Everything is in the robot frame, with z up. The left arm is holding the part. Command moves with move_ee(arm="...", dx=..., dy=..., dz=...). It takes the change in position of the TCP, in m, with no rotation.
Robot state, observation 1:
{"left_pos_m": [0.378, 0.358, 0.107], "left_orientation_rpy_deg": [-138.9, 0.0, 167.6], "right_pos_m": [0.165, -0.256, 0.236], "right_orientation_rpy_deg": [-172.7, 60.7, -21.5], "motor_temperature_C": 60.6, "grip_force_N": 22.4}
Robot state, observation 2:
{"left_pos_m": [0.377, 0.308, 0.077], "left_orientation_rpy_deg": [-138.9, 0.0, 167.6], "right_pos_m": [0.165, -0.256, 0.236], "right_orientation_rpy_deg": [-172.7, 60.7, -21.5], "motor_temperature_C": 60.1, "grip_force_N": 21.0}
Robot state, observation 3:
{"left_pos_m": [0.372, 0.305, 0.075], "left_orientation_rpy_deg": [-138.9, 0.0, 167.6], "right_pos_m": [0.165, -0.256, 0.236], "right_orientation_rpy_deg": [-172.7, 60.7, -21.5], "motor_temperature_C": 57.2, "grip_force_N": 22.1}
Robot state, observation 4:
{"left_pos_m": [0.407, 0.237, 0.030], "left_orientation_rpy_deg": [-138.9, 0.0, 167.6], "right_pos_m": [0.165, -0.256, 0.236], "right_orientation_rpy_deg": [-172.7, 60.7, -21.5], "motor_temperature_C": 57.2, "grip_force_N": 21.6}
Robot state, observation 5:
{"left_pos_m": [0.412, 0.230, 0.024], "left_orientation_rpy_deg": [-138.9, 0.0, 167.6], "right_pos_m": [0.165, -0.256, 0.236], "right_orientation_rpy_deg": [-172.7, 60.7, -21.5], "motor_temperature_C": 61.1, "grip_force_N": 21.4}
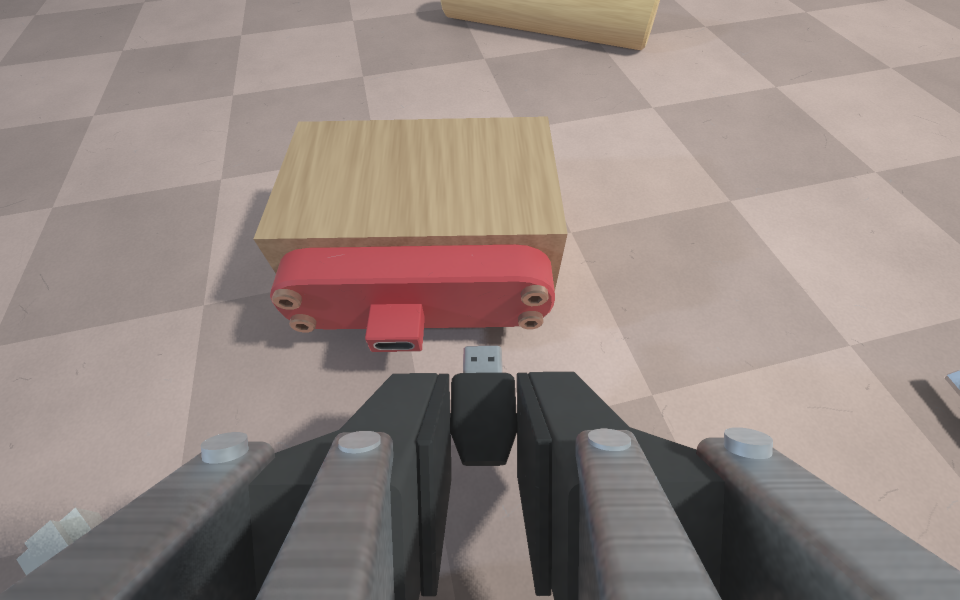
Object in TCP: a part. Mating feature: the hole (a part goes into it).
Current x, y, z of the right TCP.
[0.165, -0.256, 0.236]
